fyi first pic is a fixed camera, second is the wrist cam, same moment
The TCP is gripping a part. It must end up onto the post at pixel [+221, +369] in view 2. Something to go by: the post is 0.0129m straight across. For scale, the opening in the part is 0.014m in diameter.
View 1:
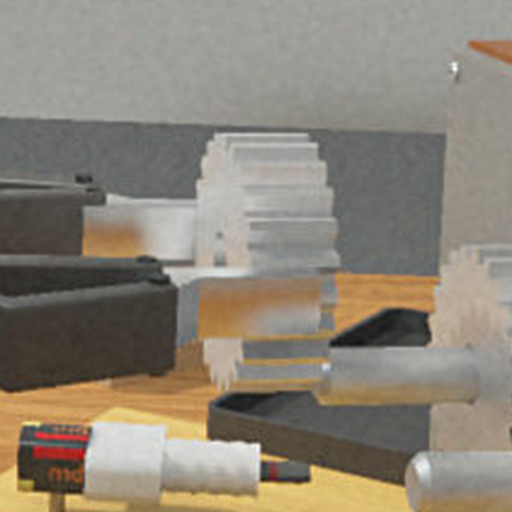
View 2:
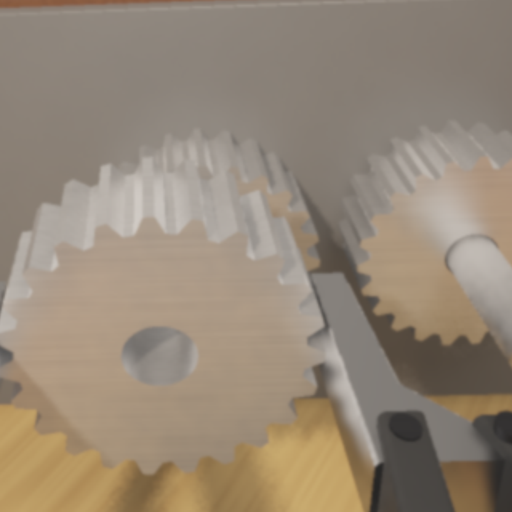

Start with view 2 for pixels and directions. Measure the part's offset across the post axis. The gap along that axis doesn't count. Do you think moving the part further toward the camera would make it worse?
Yes
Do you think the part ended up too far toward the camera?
Yes
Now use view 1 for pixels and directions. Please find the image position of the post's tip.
(315, 377)
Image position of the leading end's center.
(303, 260)
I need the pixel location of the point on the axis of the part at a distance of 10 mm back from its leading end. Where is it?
(261, 261)
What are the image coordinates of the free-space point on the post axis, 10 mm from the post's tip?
(272, 377)
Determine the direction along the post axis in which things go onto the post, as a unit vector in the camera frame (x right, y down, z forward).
[0.99, 0.01, 0.17]
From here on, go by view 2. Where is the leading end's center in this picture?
(157, 284)
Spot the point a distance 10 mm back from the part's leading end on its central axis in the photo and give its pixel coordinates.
(158, 318)
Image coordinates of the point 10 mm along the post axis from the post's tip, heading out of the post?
(226, 406)
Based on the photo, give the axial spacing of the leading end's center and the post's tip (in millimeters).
0.4
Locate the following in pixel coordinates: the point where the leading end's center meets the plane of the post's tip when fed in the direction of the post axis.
(157, 282)
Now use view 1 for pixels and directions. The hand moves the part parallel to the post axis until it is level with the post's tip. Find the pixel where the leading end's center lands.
(304, 260)
